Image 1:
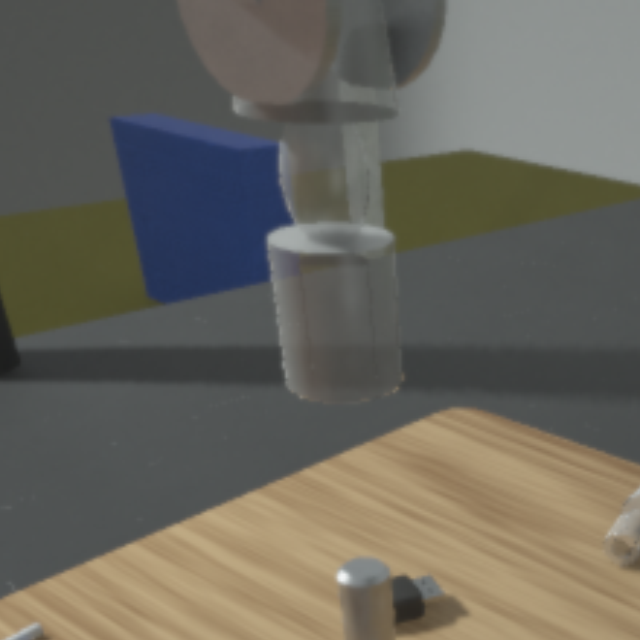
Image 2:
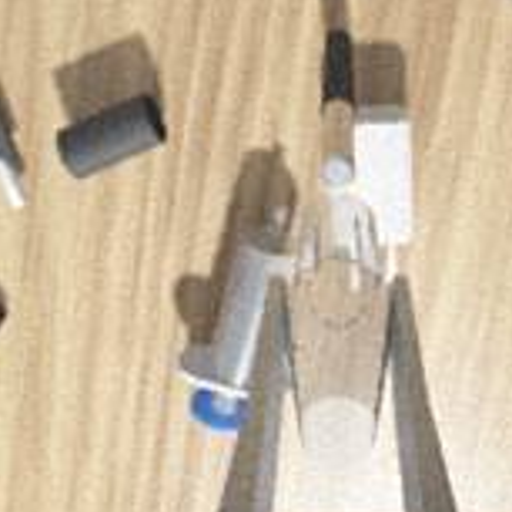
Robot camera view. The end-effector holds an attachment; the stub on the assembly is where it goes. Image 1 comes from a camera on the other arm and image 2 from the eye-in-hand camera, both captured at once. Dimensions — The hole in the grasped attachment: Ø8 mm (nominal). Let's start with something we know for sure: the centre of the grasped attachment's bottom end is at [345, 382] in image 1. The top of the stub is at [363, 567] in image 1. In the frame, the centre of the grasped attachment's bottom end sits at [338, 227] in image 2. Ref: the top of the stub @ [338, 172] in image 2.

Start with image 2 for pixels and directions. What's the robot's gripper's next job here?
It's lined up and straight, so guide it straight on.
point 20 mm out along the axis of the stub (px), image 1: [350, 435]
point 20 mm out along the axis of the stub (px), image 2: [338, 211]
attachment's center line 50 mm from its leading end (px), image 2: [338, 390]
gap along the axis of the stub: 27.1 mm
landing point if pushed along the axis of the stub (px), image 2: [338, 172]
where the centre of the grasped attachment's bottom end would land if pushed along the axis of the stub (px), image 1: [363, 567]
